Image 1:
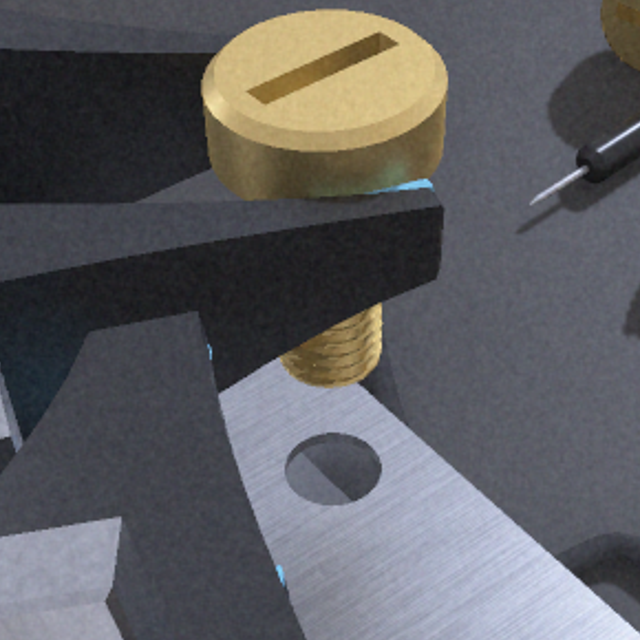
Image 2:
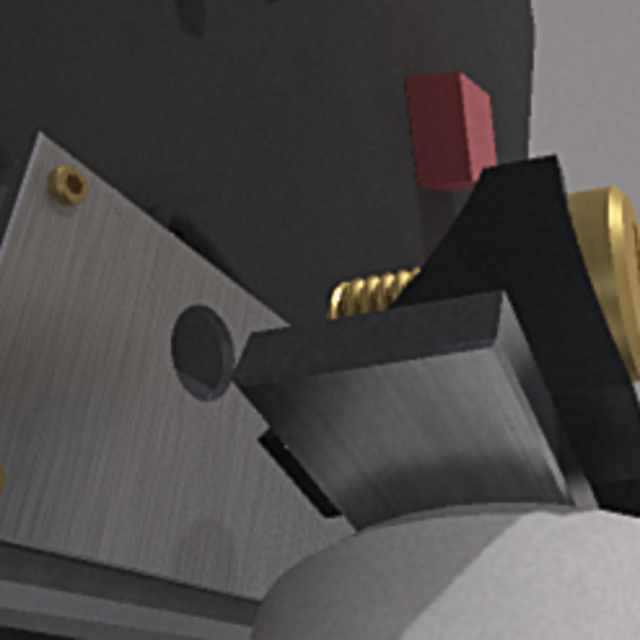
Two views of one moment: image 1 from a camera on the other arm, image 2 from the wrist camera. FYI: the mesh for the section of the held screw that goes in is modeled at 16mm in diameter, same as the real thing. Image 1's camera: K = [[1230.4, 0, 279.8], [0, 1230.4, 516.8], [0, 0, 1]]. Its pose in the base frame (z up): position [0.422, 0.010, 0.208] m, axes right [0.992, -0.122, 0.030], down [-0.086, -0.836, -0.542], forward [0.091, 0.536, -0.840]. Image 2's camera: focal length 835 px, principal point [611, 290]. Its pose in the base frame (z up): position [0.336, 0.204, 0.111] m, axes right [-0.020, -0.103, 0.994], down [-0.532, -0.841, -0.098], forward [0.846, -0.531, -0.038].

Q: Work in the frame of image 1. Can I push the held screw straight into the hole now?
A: Yes. It's lined up and straight, so guide it straight in.
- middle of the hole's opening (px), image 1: [332, 468]
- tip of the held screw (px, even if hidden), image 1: [329, 354]
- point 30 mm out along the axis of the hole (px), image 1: [329, 337]
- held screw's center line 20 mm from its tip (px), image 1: [327, 250]
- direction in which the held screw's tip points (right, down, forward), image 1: [0.05, 0.63, 0.78]
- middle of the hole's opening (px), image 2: [204, 352]
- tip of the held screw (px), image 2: [350, 329]
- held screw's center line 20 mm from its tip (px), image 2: [467, 309]
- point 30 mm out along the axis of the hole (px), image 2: [370, 325]
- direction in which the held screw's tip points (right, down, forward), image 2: [-0.98, 0.16, 0.15]
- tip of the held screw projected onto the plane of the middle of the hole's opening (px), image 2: [204, 353]
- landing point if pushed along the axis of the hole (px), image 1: [332, 468]
